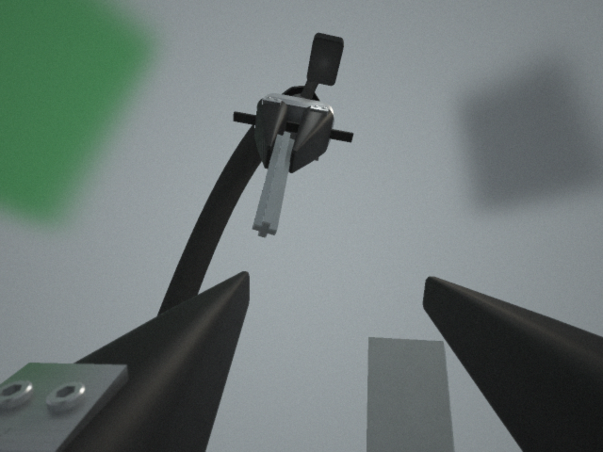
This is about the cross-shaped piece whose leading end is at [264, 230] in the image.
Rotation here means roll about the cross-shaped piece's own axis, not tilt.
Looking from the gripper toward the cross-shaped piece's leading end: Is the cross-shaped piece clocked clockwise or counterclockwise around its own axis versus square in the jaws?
Counterclockwise
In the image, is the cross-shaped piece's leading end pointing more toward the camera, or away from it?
Toward
